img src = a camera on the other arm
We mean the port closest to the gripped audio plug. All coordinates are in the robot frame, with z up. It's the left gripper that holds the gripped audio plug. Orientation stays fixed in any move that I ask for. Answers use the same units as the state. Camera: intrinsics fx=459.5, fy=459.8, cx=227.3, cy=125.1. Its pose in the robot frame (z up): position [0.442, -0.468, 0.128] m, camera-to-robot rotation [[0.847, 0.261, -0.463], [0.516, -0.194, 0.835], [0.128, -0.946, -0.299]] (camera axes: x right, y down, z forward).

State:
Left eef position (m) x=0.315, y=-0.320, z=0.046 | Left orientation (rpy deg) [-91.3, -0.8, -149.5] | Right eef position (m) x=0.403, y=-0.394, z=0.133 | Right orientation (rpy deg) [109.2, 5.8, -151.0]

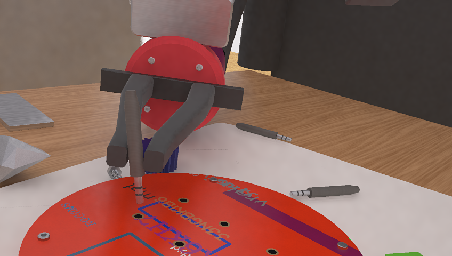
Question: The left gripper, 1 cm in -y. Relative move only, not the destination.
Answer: x=0.000, y=-0.010, z=0.000
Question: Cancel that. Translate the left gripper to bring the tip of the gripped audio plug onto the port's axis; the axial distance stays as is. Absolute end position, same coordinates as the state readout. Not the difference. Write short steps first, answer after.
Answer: Now at x=0.315, y=-0.320, z=0.046
Move by x=0.000, y=-0.001, z=0.000
x: 0.315 + 0.000 = 0.315
y: -0.320 - 0.001 = -0.321
z: 0.046 + 0.000 = 0.046
Final answer: x=0.315, y=-0.321, z=0.046
